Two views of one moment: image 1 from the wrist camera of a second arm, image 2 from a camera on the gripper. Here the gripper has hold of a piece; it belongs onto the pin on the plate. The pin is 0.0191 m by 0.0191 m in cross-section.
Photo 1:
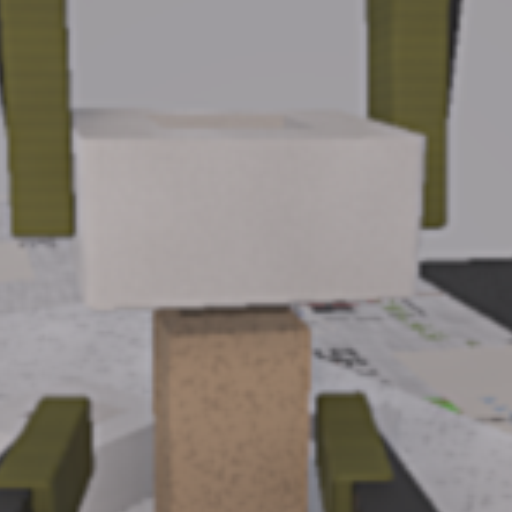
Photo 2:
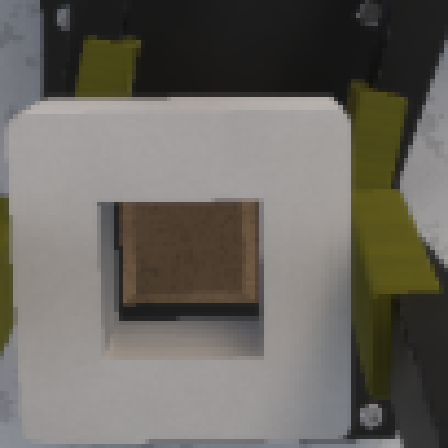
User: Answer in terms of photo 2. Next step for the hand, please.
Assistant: It's lined up and straight, so slide it straight on.
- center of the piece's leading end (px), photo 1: (227,268)
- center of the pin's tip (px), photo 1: (228,300)
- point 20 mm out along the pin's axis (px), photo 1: (229,154)
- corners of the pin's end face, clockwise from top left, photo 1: (166,290), (269,286), (294,312), (182,316)
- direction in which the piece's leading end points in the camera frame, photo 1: [-0.02, 0.96, 0.29]
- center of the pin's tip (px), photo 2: (188,240)
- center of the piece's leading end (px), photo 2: (187,249)
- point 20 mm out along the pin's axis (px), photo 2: (182,271)
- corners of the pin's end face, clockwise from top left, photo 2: (133,187), (241,186), (243,292), (136,293)
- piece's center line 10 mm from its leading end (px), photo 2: (184,264)
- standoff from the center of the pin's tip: 4.4 mm
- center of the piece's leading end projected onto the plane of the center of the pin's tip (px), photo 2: (188,242)
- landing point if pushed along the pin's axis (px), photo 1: (227,300)

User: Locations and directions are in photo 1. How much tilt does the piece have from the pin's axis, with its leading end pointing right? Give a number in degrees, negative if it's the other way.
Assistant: 0
